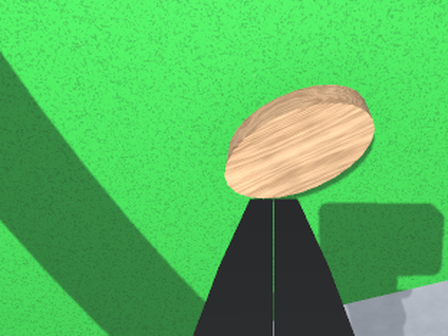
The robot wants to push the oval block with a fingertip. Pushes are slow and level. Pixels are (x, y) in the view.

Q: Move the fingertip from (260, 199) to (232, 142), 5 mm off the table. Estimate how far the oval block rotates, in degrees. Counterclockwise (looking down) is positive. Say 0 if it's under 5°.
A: -38
